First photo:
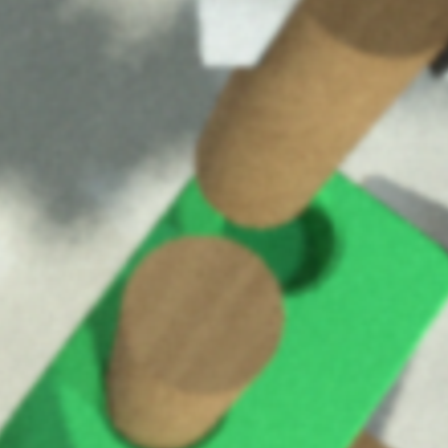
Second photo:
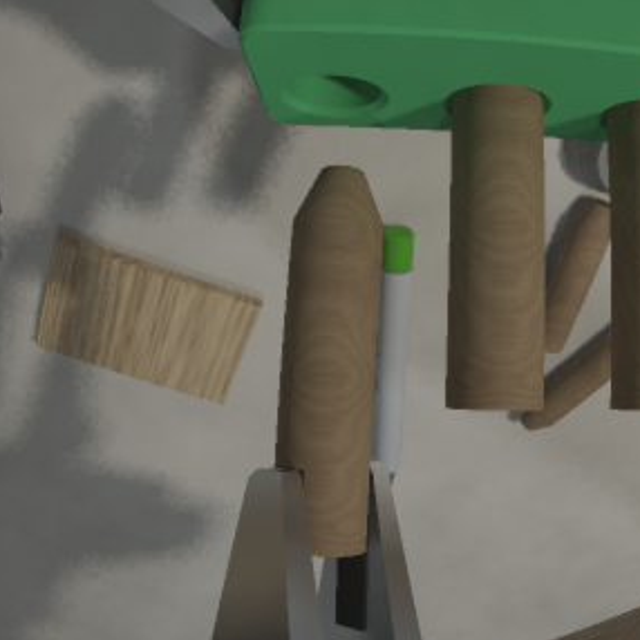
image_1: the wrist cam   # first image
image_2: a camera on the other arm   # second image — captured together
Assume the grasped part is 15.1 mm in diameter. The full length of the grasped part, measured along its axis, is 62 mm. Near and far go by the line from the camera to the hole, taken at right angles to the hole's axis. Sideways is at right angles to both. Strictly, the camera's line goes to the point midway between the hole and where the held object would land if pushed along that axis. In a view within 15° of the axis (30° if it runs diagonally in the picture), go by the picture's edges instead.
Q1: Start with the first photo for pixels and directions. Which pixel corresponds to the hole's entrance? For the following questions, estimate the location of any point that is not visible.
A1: x=280, y=233
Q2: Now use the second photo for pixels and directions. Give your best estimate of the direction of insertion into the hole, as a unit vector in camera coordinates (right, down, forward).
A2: [0.03, -0.99, 0.14]
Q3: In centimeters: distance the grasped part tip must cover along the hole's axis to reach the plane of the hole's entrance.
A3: 1.1 cm
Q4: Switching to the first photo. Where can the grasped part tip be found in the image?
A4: x=241, y=188
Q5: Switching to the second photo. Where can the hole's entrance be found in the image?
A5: x=334, y=97
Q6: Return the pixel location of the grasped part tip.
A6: x=342, y=172
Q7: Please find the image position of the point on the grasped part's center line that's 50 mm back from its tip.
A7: x=321, y=475
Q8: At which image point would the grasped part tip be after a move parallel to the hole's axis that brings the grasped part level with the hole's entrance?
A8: x=346, y=113
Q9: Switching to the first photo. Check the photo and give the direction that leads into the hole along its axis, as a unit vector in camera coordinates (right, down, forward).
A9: [-0.05, 0.08, 1.00]
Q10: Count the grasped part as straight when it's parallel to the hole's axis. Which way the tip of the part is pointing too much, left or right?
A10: It points too much to the left.
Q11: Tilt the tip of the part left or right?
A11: Right
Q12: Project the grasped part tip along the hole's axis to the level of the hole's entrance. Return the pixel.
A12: x=231, y=212
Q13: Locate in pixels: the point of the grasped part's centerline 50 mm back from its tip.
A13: x=345, y=30
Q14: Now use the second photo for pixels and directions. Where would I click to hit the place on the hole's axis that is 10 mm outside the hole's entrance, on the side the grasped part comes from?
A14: x=330, y=155
